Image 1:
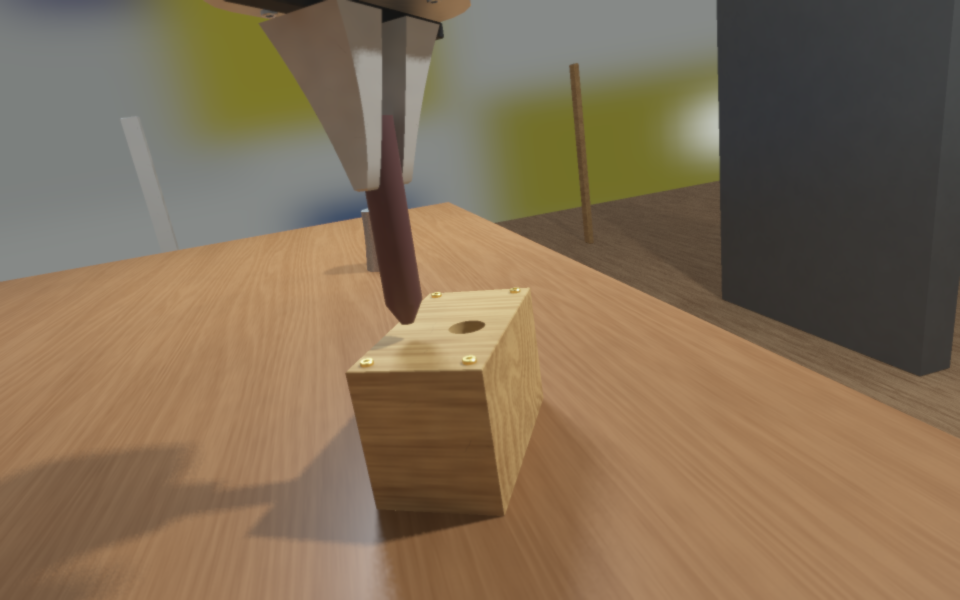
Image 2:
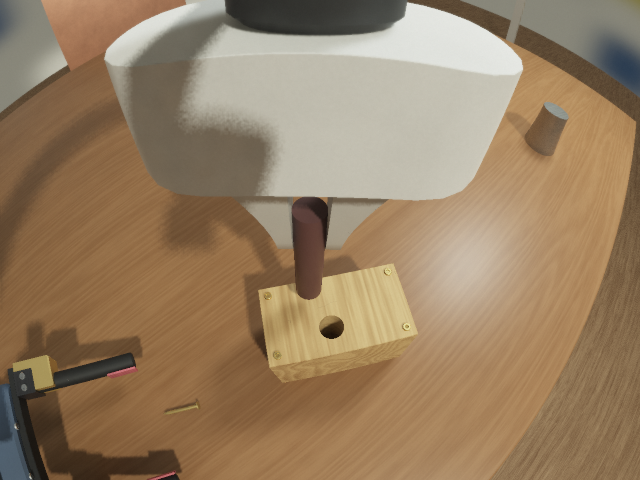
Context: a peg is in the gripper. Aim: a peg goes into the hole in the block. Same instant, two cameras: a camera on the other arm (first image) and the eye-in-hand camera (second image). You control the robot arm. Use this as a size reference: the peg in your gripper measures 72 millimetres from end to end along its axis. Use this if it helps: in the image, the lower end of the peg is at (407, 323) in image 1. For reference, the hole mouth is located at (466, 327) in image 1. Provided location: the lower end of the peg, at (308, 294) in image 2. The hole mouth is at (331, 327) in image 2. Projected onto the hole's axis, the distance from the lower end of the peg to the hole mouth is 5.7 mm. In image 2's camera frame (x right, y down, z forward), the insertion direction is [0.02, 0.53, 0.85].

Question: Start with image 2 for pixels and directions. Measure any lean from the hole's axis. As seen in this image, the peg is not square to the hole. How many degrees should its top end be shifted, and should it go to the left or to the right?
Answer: 4 degrees, to the left

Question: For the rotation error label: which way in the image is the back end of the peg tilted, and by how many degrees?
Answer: Right, 4°

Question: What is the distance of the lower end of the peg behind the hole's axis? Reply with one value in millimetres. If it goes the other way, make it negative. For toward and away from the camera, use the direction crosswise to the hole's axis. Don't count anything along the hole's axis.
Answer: +18

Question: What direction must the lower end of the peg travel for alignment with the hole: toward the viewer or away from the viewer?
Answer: toward

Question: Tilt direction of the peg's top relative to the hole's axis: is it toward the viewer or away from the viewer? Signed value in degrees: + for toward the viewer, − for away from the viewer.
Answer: -1

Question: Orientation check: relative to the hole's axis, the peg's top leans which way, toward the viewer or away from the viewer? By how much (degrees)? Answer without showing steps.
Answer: away, 1°
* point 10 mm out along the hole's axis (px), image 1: (462, 301)
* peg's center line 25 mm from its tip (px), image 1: (396, 255)
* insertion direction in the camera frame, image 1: [0.14, 0.94, 0.30]
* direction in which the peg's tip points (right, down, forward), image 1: [0.14, 0.96, 0.23]
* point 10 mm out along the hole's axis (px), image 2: (331, 320)
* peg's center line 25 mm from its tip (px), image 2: (308, 272)
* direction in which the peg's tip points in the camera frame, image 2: [-0.04, 0.55, 0.83]
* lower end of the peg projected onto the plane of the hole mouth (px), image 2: (309, 299)
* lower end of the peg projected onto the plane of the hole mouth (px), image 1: (410, 337)
